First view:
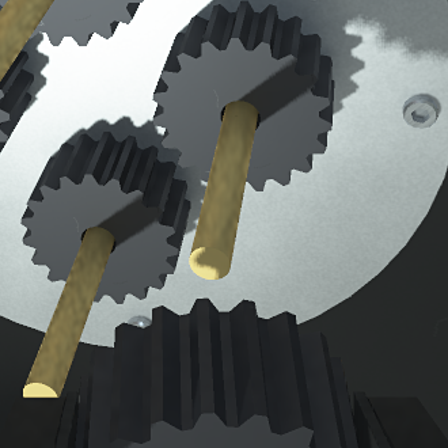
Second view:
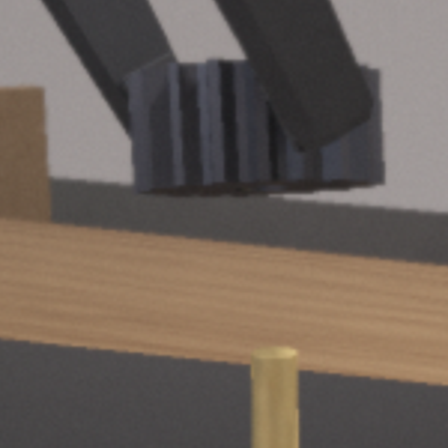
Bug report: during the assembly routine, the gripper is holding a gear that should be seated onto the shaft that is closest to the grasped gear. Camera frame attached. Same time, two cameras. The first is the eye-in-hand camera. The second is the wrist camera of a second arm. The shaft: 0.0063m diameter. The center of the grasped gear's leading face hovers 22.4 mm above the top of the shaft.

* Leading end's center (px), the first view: [212, 391]
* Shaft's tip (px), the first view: [209, 263]
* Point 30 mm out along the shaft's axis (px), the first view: [173, 434]
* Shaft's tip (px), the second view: [274, 352]
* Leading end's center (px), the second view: [261, 188]
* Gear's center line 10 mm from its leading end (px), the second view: [257, 115]
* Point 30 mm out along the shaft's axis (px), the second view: [271, 135]
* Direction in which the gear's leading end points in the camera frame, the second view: [0.05, 1.00, 0.03]
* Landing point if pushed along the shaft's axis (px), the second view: [263, 346]
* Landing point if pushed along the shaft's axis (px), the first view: [234, 269]

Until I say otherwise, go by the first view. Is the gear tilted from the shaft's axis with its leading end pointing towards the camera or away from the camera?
Towards

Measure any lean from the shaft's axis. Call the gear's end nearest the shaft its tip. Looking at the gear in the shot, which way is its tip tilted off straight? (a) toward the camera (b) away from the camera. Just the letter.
a

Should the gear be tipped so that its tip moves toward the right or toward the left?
Its tip should move toward the right.

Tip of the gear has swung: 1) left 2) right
1

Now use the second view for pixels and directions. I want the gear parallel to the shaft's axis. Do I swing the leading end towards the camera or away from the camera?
Away

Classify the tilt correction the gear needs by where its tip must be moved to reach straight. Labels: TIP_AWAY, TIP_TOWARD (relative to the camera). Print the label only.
TIP_AWAY
